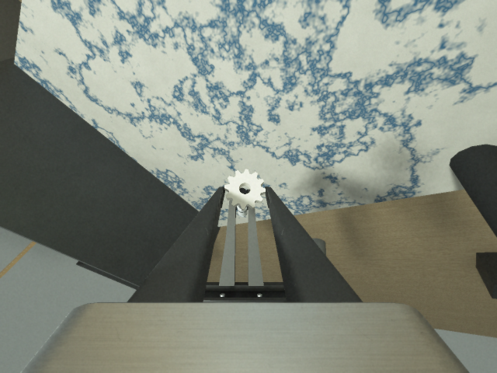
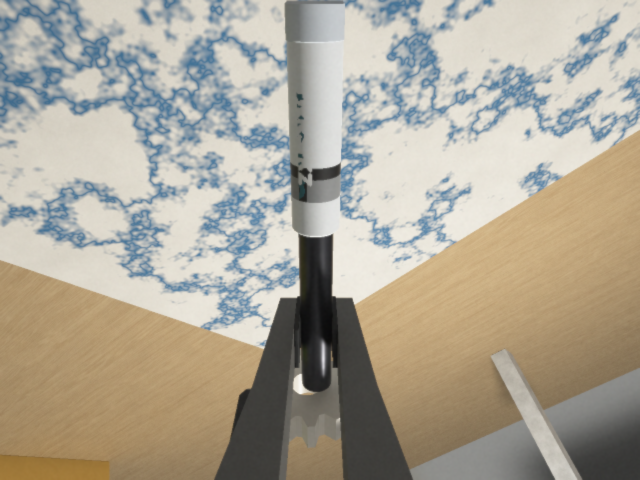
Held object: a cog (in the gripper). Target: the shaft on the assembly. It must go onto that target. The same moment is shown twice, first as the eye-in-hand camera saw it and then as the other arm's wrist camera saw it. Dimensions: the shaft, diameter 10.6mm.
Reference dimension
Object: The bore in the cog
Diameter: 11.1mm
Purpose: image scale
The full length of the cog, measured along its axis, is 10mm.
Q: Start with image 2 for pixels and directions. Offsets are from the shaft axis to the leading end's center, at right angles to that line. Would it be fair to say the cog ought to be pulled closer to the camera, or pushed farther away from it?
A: pulled

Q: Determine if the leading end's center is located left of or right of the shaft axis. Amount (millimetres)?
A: 3.3 mm left
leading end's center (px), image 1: [244, 191]
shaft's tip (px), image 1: [241, 192]
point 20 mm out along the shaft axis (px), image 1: [241, 187]
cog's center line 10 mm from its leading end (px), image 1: [244, 188]
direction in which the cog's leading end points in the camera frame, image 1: [0.00, 0.33, 0.95]
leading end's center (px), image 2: [307, 383]
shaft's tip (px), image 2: [316, 381]
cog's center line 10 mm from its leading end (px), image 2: [307, 403]
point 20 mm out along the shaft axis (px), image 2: [316, 420]
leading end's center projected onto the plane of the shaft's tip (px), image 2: [307, 379]
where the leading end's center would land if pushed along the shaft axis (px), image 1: [244, 191]
